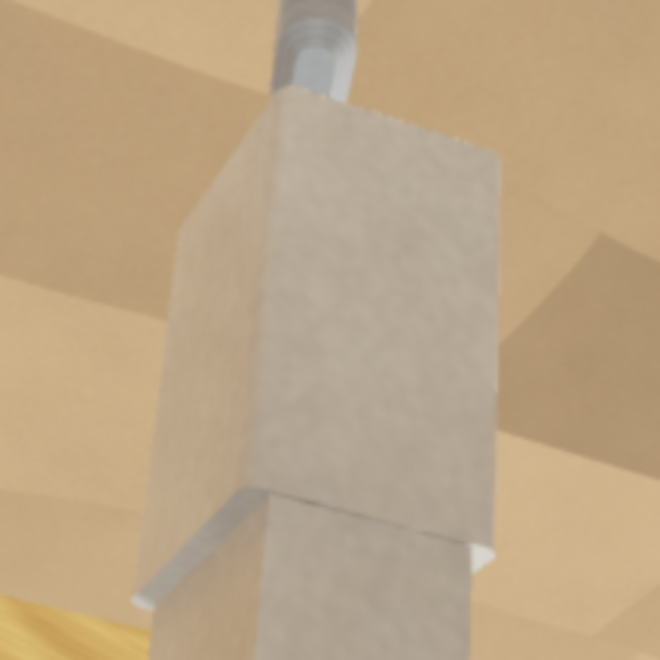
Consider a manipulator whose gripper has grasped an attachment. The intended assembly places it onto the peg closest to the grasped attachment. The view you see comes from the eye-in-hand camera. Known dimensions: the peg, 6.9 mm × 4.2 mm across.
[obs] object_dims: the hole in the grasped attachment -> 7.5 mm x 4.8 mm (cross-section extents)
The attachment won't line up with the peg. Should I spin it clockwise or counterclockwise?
Spin it 16.4° counterclockwise.

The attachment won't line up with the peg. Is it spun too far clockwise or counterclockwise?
It's spun 16.4° too far clockwise.

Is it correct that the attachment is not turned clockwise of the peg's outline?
No

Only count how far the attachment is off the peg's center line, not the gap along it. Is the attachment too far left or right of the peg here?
right

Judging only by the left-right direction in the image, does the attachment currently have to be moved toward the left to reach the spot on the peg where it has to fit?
Yes

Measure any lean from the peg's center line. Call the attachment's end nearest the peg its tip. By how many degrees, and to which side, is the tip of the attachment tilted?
1.6° to the right

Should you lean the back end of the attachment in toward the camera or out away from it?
toward

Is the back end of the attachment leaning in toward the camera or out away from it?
away

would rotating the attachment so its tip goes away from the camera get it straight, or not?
yes
